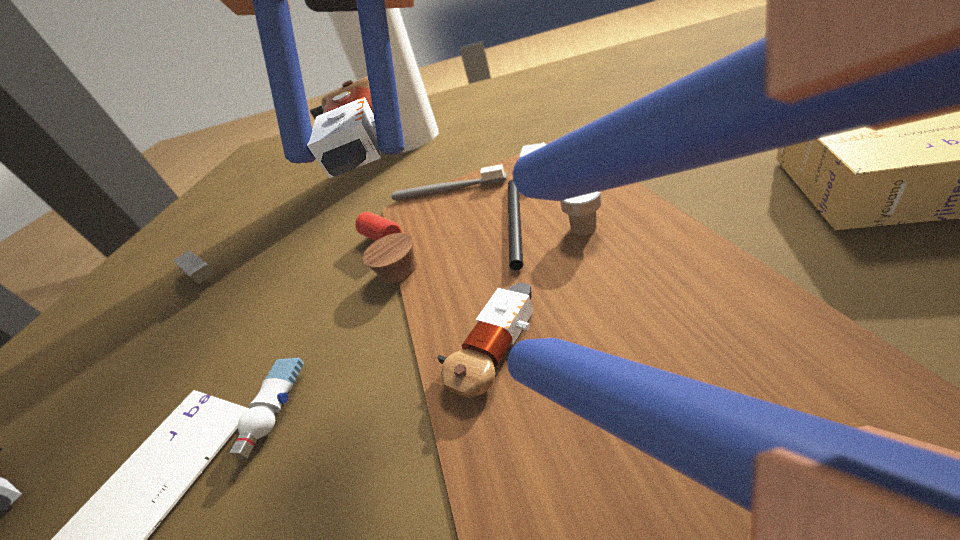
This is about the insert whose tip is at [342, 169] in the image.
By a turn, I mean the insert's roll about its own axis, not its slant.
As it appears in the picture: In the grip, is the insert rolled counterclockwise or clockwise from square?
Counterclockwise
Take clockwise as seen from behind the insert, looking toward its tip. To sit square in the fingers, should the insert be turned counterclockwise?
Yes
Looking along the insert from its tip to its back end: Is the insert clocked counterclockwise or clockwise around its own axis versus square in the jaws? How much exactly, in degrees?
Counterclockwise, 17 deg
